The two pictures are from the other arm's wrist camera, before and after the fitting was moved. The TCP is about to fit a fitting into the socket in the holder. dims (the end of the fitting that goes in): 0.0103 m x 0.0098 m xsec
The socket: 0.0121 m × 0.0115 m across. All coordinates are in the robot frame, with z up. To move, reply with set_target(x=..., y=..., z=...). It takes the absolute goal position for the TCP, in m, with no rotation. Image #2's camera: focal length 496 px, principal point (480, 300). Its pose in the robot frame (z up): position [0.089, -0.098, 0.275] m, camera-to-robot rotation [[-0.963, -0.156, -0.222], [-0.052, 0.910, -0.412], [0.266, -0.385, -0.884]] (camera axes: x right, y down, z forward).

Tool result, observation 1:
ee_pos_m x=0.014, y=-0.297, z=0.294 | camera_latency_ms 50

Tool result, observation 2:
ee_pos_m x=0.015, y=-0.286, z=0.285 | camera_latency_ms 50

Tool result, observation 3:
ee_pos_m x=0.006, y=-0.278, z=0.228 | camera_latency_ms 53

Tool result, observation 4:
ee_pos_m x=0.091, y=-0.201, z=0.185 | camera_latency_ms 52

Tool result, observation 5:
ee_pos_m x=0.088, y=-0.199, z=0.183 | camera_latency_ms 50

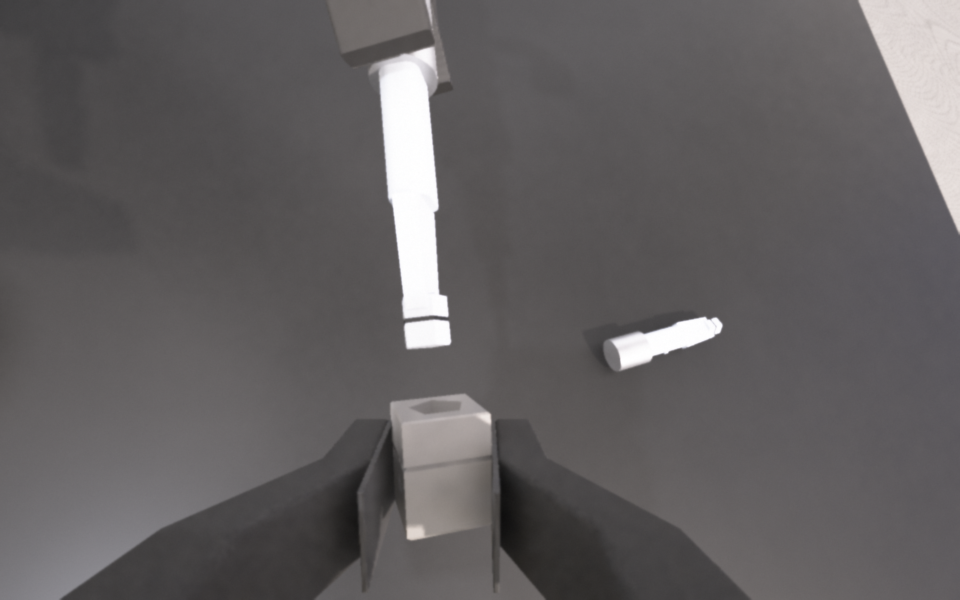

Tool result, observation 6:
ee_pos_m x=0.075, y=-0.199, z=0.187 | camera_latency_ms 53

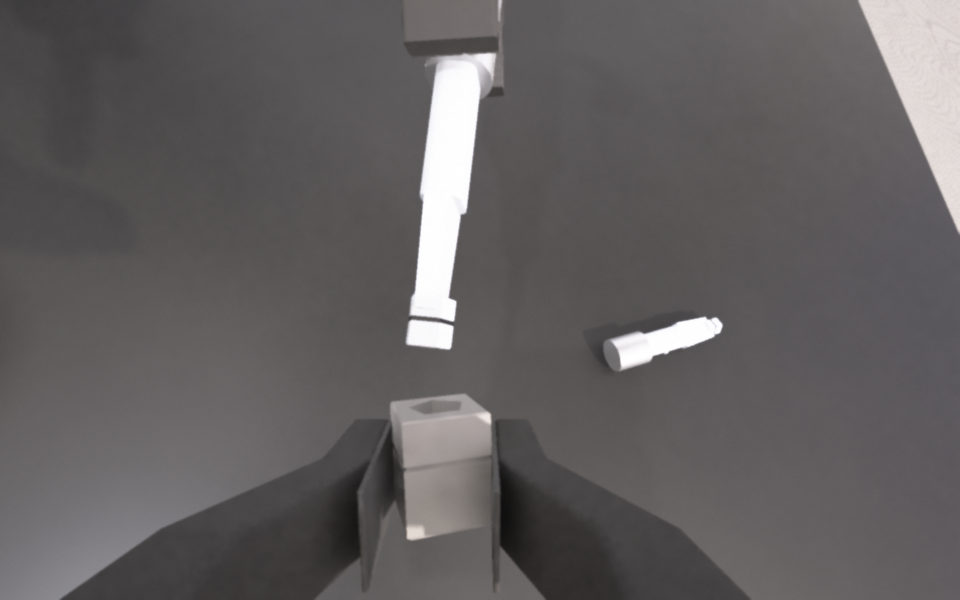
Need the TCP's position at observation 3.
x=0.006, y=-0.278, z=0.228
